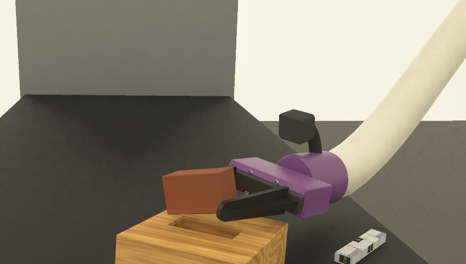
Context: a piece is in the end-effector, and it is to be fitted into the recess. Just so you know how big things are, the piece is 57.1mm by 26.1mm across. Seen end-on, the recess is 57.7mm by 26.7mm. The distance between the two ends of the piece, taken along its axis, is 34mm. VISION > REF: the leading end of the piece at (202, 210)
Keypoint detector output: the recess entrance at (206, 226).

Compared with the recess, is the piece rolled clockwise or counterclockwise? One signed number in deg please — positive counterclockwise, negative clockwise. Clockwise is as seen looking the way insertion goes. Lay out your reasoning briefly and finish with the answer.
Across its leading end, its midline runs from (176, 210) to (230, 209)
Matched to the recess, that would run from (175, 211) to (232, 209)
So it's rolled about 6° clockwise
=> -6
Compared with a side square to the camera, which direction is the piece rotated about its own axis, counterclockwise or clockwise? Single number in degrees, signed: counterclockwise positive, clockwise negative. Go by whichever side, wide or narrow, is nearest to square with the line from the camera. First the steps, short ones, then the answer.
Across its leading end, its midline runs from (176, 210) to (230, 209)
Square to the camera, that would run from (170, 215) to (234, 205)
So it's rolled about 34° clockwise
=> -34
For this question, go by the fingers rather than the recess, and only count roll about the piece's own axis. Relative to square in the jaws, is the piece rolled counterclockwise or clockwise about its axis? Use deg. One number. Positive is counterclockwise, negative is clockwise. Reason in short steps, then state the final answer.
Across its leading end, its midline runs from (176, 210) to (230, 209)
Square in the fingers, that would run from (183, 208) to (224, 212)
So it's rolled about 17° counterclockwise
=> 17
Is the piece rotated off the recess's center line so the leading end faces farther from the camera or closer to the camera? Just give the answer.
closer
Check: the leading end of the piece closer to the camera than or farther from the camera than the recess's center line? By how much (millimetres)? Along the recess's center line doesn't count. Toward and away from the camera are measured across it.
Unclear from this view: somewhere between 4.0 mm closer and 7.0 mm farther. A closer look or another angle would help.
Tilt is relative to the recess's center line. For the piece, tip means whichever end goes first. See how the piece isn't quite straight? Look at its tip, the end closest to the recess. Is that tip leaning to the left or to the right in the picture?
Right
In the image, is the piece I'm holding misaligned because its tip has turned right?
Yes
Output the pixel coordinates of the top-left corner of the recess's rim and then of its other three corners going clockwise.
(170, 224), (184, 216), (243, 228), (231, 238)
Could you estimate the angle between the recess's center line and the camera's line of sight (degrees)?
71°
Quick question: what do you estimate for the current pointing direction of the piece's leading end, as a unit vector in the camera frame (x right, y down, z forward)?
[0.14, 0.99, 0.06]
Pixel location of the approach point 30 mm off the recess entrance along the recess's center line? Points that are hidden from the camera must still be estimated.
(209, 193)
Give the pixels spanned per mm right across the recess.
1.1
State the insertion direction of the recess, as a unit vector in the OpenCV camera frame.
[-0.08, 0.99, 0.15]
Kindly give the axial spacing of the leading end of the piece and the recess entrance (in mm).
14.2 mm
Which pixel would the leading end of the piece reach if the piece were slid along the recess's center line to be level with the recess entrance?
(201, 226)
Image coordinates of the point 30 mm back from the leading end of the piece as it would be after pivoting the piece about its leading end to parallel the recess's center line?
(205, 176)
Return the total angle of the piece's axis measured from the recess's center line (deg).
13°
